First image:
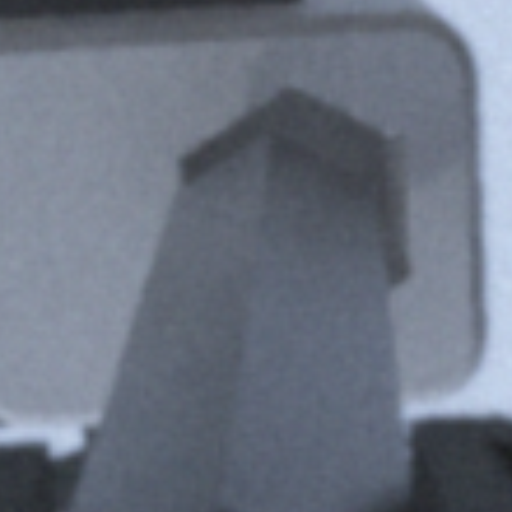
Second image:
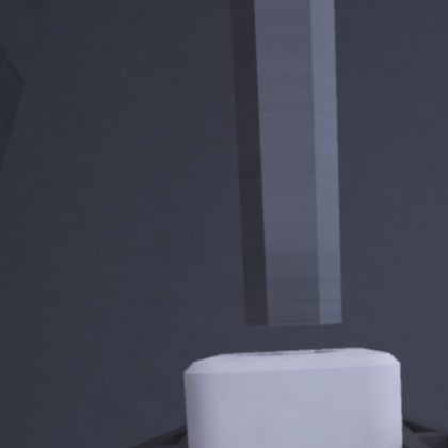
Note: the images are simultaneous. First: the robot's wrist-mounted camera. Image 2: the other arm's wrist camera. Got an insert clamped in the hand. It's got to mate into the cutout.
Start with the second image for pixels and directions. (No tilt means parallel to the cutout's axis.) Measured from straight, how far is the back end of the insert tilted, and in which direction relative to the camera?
3°, toward the camera
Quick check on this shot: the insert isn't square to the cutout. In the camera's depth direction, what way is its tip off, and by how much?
Away from the camera, 3°
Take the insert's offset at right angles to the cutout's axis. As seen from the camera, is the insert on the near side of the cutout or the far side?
near
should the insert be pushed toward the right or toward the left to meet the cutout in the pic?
toward the left
